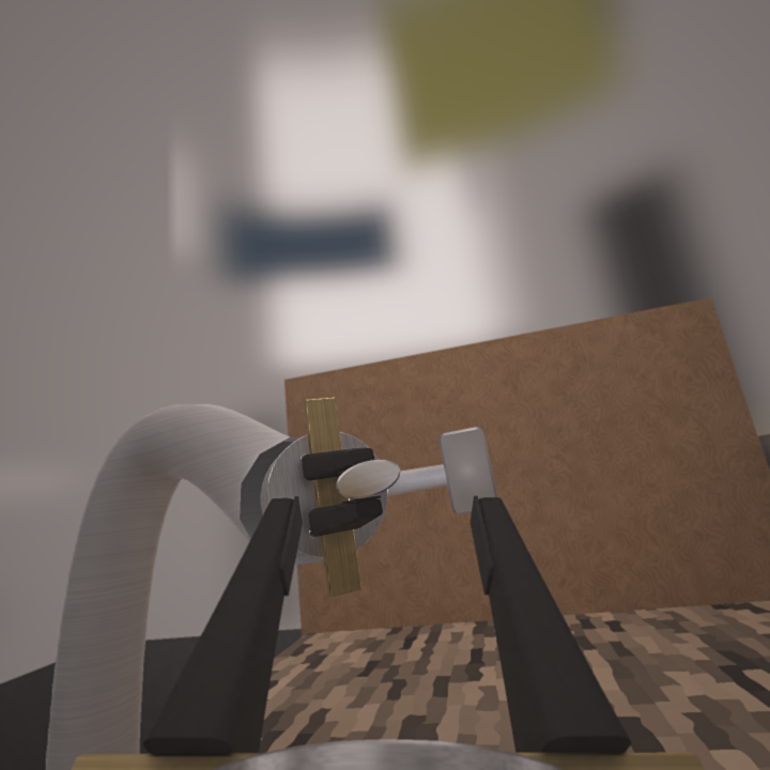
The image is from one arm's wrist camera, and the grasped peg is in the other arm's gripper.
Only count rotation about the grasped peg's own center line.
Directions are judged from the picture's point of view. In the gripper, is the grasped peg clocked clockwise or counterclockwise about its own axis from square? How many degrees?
7° counterclockwise
